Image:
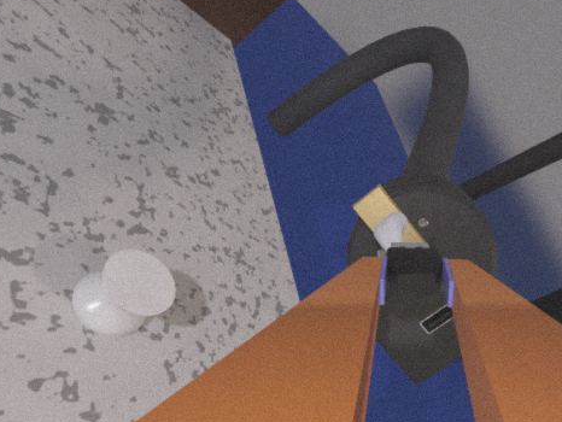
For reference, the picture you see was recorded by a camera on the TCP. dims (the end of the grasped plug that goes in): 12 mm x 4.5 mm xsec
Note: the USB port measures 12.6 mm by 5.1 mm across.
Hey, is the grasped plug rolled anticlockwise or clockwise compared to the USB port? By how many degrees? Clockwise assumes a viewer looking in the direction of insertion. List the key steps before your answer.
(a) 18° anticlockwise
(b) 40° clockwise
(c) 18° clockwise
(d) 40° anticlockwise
Across its tip, its midline runs from [390, 248] to [427, 248]
Matched to the USB port, that would run from [394, 259] to [423, 237]
So it's rolled about 40° clockwise
Answer: b

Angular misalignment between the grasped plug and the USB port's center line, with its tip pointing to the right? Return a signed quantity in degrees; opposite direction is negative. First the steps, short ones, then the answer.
Tip at [409, 248]
20 mm back along its center line: [413, 270]
If it were straight, that would be at [409, 270]
The difference has a component of 4.0 px to the right
At about 3.56 px/mm, that's 4.0 / 3.56 = 1.1 mm
Its tail end leans asin(1.1 / 20) = 3° that way, so its tip points to the left
Answer: -3

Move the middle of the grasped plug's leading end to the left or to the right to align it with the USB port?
Right

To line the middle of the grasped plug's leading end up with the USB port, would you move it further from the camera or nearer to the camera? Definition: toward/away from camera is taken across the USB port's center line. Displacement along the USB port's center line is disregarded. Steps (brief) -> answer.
Tip at [409, 248], USB port at [438, 318]
Gap along the axis ≈ 9.7 mm
Pushed straight in, it lands at [408, 240]
Its miss has a component of 81.1 px nearer to the camera
Scale that way ≈ 2.6 px/mm
Offset = 81.1 / 2.6 = 31.2 mm
Answer: Further
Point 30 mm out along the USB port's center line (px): [445, 364]
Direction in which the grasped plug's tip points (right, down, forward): [-0.02, -0.31, 0.95]
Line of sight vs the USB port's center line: 27°
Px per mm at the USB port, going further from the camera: 2.5
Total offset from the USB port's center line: 32.1 mm
